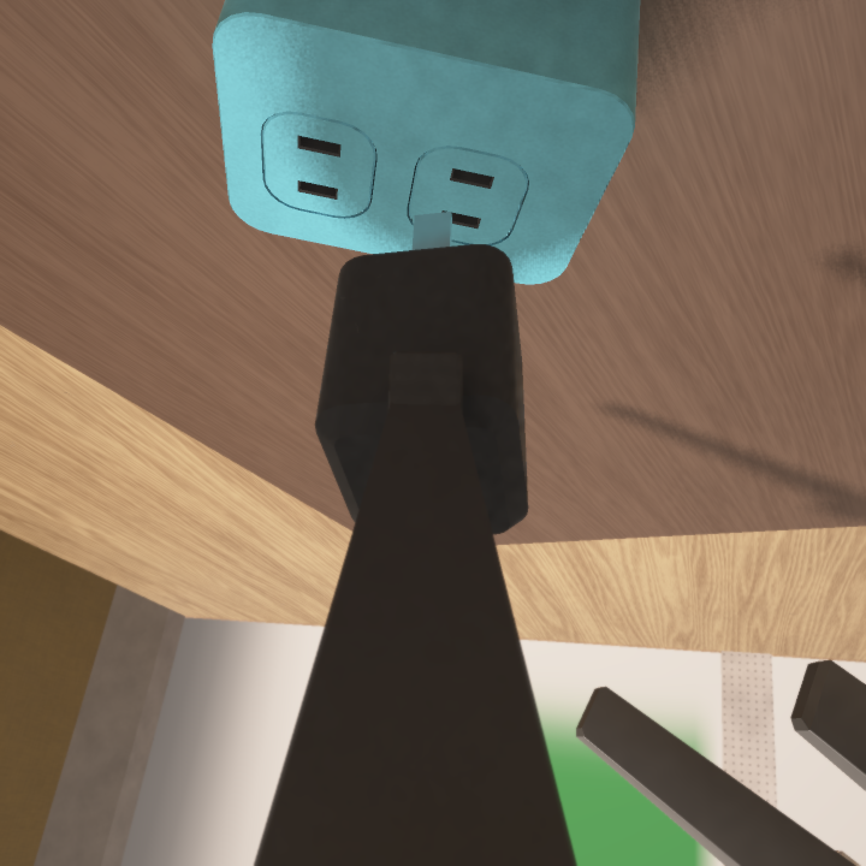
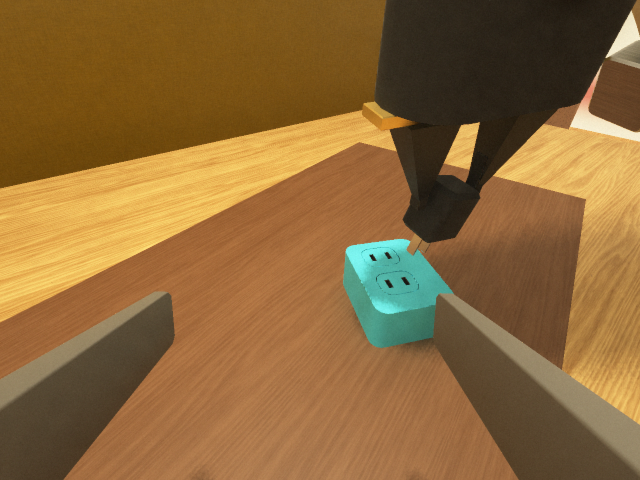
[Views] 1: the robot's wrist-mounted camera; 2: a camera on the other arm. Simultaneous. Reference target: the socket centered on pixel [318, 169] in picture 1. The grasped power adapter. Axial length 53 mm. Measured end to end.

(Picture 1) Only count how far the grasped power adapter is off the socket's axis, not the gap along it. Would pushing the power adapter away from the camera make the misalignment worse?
No
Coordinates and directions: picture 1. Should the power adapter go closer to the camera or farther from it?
Farther
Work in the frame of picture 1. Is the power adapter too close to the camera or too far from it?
Too close
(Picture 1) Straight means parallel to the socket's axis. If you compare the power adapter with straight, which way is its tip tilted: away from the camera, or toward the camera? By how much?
Away from the camera, 14 degrees
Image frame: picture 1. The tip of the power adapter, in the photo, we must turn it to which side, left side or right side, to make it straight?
right
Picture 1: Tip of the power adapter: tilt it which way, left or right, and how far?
3° to the right
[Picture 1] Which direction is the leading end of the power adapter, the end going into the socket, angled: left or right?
left
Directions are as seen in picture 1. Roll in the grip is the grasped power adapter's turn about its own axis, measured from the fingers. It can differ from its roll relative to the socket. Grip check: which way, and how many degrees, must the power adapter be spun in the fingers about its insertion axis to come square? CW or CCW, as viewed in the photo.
CW 10°
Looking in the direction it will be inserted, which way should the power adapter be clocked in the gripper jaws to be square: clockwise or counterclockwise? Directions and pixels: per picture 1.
Clockwise
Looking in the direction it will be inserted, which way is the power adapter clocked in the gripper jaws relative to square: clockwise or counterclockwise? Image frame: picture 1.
Counterclockwise
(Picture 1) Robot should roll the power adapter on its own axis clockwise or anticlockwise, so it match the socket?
clockwise
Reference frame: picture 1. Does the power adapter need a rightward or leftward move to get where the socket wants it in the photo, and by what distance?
Leftward, 25 mm
